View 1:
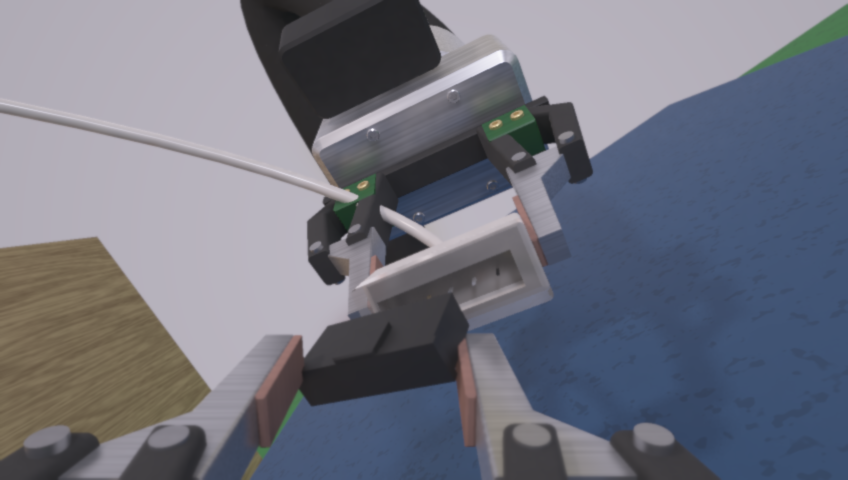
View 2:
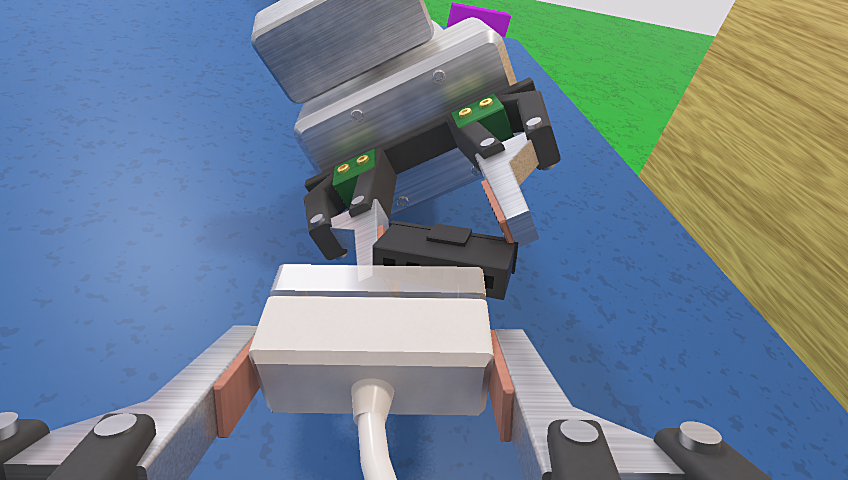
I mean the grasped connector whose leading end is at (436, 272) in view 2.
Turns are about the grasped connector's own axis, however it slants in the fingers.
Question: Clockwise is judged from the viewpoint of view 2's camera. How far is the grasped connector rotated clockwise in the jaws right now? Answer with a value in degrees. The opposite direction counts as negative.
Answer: +28

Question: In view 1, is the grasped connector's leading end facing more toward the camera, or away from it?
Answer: away
